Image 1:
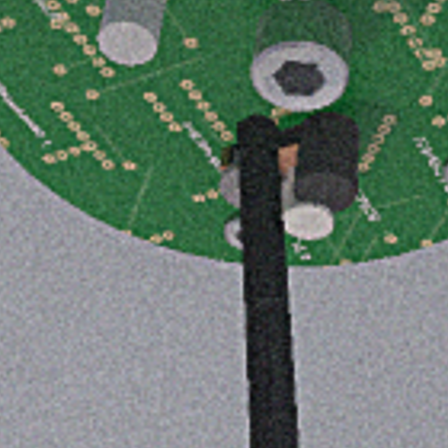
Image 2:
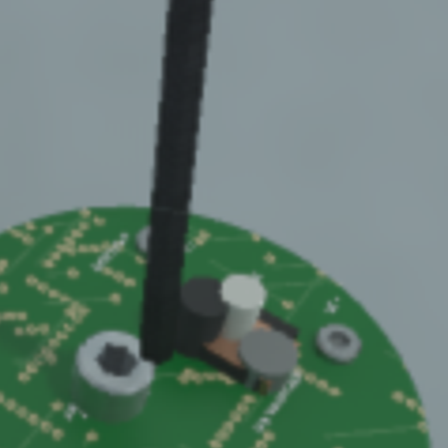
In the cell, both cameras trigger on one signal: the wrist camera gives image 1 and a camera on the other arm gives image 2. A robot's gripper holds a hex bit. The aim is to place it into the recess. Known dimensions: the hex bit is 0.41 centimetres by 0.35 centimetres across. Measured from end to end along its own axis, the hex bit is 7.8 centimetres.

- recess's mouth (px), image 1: (299, 79)
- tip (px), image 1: (256, 127)
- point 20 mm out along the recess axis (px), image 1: (281, 256)
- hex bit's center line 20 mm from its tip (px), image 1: (266, 301)
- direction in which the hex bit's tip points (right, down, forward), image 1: [0.02, -0.73, 0.68]
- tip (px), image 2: (155, 353)
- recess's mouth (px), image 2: (116, 359)
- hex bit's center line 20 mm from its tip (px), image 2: (169, 212)
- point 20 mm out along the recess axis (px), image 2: (150, 236)
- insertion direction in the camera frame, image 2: [-0.07, 0.60, 0.80]
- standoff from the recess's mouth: 4 mm
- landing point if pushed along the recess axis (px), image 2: (148, 376)
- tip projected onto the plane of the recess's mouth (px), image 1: (261, 93)

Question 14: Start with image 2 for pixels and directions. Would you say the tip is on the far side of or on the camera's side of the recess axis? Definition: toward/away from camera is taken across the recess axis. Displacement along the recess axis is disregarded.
camera's side

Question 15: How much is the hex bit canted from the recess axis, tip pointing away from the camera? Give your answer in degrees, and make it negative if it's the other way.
-3

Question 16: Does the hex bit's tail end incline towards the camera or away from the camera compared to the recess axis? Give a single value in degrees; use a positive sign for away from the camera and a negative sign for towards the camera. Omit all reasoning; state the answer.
3

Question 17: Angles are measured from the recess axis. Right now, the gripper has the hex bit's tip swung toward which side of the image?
Right

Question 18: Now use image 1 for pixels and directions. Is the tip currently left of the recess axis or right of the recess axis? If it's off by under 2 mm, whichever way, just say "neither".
left
